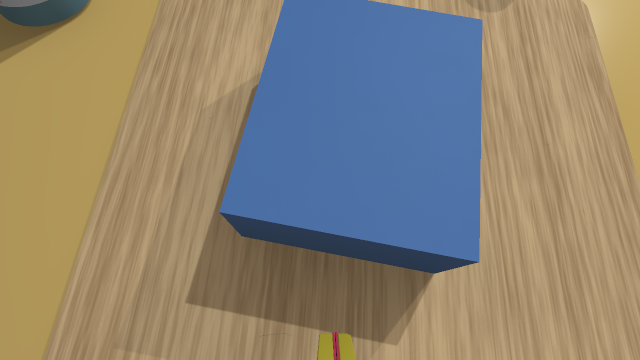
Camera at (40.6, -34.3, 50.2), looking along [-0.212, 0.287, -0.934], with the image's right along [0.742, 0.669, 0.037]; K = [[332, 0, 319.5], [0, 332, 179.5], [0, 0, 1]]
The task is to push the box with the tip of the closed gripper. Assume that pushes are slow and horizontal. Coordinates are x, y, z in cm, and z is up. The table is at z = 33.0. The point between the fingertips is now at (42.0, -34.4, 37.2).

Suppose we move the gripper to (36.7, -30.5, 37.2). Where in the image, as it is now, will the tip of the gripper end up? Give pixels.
(300, 169)

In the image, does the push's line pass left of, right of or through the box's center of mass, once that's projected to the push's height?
Left of it

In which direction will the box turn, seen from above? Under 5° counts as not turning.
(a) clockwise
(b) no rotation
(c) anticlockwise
a

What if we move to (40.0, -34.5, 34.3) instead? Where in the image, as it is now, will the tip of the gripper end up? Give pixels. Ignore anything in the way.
(294, 300)

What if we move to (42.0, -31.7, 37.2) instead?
(382, 279)
